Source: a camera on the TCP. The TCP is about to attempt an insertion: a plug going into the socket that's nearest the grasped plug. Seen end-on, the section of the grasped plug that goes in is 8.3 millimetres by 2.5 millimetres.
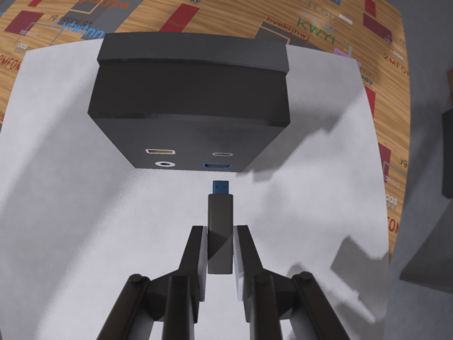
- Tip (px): (220, 180)
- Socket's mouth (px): (222, 154)
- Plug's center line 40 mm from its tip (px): (220, 259)
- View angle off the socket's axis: 74°
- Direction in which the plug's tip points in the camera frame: [0.01, -0.98, 0.22]
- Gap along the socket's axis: 12.0 mm
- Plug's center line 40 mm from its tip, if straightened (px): (220, 259)
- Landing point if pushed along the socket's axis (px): (221, 158)
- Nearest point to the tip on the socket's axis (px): (222, 178)
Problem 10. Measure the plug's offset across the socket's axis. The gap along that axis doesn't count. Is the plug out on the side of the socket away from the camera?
Yes
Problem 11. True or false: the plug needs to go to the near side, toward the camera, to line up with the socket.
True
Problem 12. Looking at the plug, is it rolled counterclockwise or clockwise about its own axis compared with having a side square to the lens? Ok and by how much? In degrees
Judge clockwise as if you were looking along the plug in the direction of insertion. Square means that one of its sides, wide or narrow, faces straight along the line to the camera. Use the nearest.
Unclear from this view: probably between 10° clockwise and 19° counterclockwise. I'd look again from closer, or from another side.
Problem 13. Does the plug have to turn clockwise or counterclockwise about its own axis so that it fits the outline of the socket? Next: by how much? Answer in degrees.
Unclear from this view: somewhere between 11° clockwise and 19° counterclockwise. A closer look or another angle would help.
